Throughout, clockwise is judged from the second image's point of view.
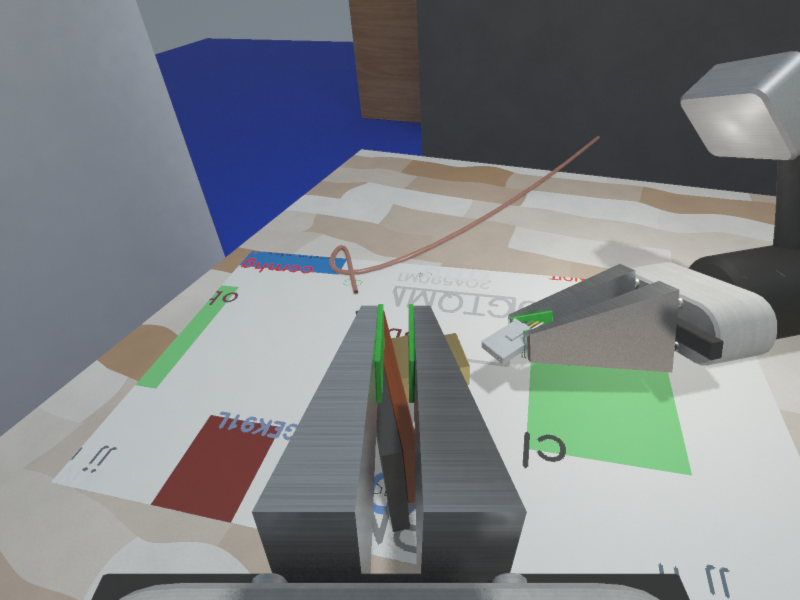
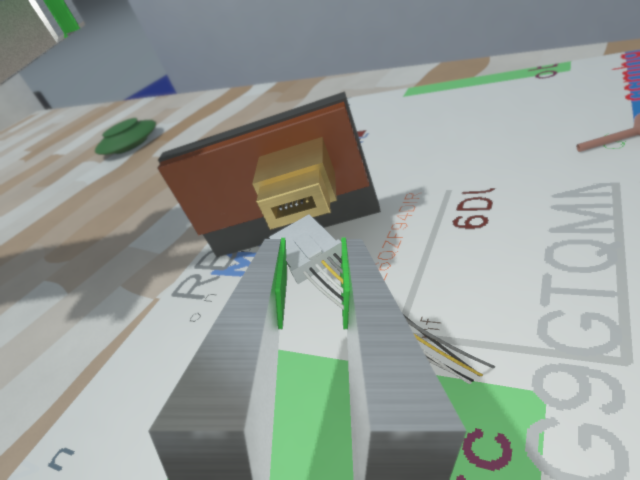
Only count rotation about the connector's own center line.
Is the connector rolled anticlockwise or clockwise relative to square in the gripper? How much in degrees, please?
Anticlockwise, 22 degrees
